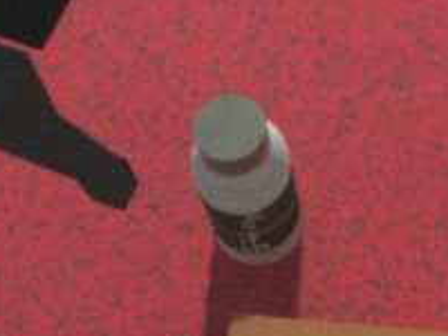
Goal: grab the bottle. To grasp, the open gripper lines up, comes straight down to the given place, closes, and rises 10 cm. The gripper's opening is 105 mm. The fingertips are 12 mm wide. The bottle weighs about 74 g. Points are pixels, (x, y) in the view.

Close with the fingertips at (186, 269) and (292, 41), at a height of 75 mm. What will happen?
It's held firmly, and lifts cleanly.
